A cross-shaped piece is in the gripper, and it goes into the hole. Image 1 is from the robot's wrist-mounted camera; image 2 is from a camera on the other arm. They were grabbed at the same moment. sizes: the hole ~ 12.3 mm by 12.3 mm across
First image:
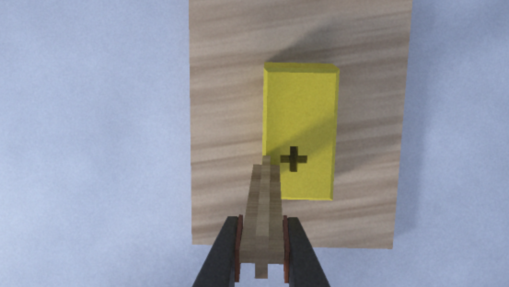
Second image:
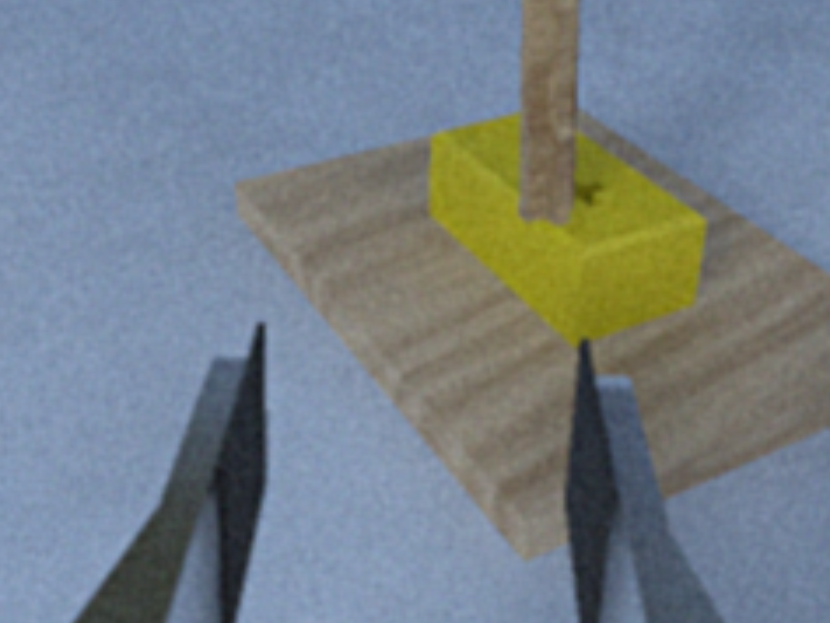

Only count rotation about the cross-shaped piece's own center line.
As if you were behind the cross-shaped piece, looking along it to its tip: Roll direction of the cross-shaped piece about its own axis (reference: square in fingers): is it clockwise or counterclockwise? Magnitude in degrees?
0 degrees

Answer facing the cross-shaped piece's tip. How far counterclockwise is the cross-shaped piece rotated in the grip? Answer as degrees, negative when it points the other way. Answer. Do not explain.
0

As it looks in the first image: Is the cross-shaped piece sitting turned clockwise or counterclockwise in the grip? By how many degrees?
0 degrees
